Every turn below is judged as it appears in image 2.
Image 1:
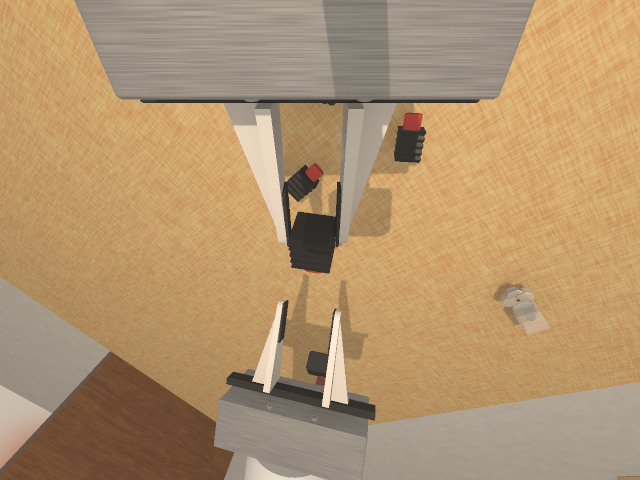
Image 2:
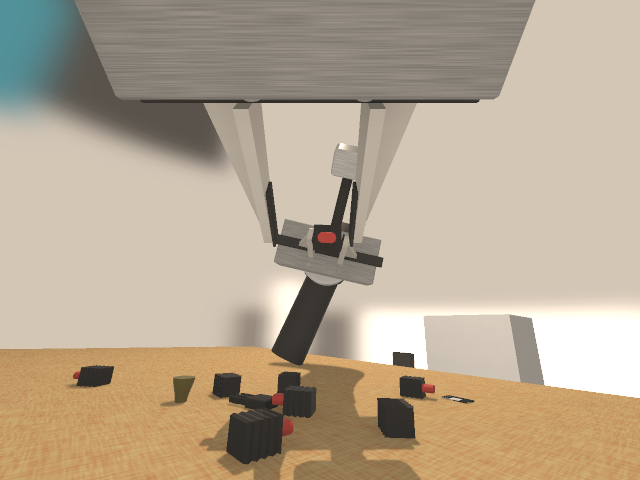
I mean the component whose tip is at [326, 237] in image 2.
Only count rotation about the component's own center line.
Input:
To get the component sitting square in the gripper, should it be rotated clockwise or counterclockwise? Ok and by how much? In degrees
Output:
clockwise, 11 degrees
